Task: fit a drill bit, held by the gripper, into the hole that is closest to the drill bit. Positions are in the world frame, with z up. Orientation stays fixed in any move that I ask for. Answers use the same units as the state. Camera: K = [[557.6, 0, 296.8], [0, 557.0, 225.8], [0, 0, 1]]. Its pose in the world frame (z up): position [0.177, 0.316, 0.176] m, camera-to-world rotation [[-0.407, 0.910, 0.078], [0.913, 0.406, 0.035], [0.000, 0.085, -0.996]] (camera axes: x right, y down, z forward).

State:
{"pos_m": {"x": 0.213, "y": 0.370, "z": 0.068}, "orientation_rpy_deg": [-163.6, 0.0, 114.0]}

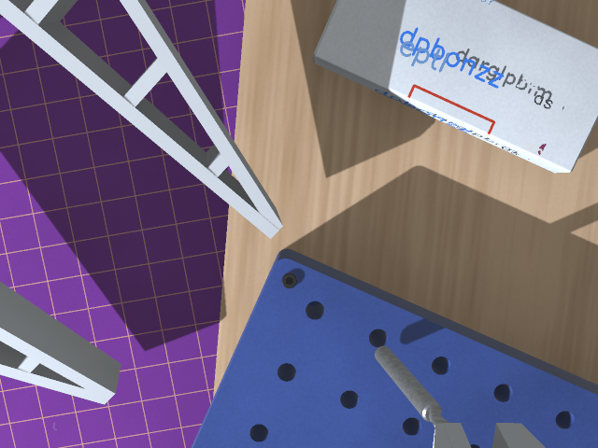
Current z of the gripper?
0.068 m
